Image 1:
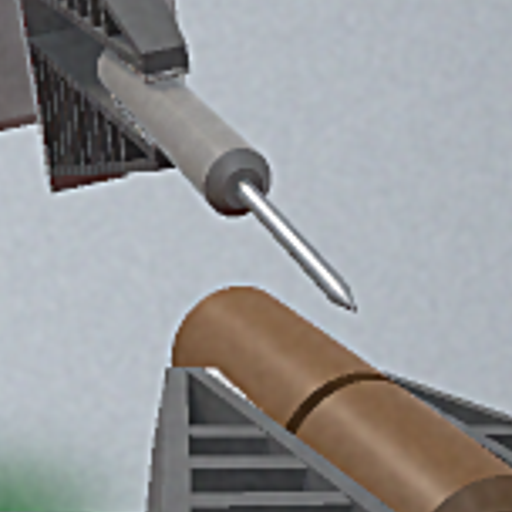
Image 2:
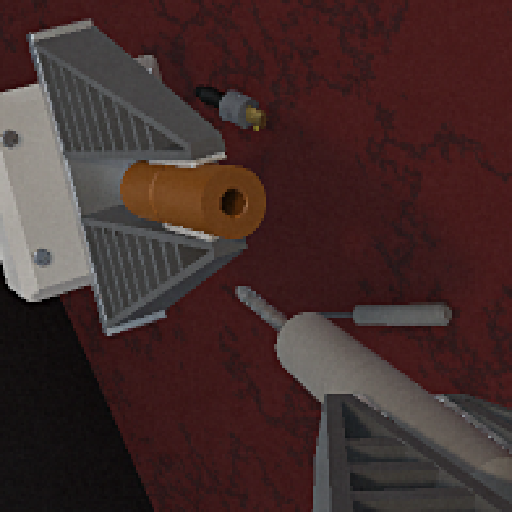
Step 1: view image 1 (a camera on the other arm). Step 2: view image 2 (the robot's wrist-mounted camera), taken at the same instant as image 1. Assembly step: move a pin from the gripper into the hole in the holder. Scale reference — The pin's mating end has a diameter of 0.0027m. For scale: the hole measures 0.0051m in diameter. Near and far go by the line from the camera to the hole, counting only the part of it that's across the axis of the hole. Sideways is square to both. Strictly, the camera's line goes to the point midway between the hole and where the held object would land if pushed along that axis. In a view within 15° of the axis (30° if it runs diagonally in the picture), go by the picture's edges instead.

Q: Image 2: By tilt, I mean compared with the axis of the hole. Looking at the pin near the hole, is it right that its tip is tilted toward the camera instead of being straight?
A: No
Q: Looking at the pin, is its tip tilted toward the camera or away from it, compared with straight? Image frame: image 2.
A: away
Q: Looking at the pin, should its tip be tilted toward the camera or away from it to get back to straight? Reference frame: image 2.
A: toward
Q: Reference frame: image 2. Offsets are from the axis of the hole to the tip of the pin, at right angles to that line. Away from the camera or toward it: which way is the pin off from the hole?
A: away
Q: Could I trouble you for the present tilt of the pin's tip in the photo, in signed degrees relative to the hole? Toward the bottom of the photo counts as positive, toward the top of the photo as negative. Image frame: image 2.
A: -6.0°
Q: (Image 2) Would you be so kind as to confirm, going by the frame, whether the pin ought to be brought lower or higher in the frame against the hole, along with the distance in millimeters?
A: Higher, 15.2 mm
